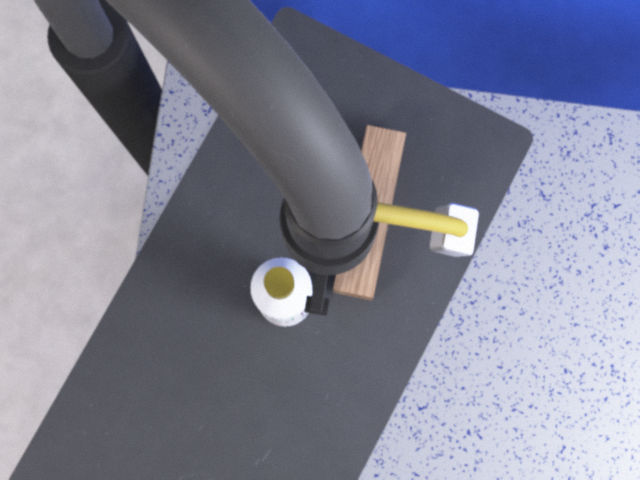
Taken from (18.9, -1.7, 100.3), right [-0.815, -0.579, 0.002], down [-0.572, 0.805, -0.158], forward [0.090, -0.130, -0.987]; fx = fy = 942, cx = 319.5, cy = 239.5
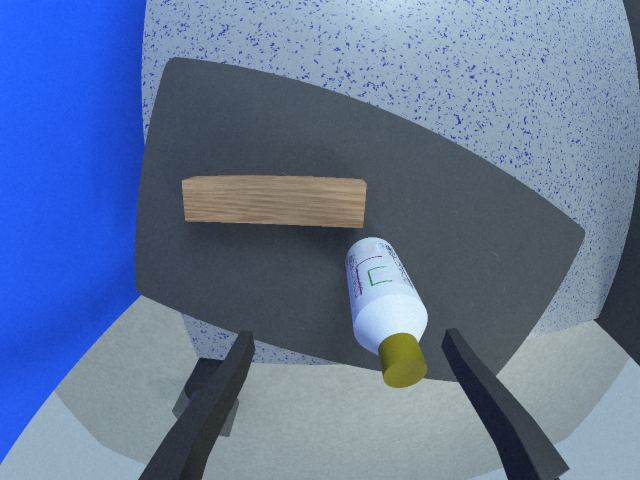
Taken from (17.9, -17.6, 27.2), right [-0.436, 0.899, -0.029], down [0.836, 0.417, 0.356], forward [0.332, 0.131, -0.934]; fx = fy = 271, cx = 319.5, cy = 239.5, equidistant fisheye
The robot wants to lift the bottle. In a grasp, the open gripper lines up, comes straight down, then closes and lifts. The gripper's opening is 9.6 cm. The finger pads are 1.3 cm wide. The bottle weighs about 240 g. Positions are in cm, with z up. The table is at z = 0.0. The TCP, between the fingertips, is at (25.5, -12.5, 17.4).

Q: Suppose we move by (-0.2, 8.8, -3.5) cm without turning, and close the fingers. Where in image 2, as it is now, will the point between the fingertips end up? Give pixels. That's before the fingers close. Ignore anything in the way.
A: (454, 342)

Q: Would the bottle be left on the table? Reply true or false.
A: true

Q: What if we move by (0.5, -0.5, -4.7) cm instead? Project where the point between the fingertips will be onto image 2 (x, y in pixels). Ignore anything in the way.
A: (335, 296)

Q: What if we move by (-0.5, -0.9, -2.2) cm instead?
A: (338, 304)

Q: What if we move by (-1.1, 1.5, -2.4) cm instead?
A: (381, 308)

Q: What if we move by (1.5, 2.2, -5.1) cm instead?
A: (363, 318)
